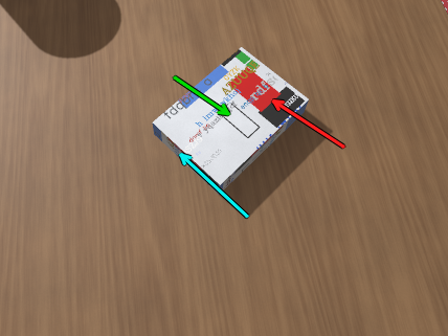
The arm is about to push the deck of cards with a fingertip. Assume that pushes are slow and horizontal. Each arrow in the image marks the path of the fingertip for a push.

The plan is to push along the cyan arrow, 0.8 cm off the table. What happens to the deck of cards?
It slides, and turns clockwise by about 40° (seen from above).
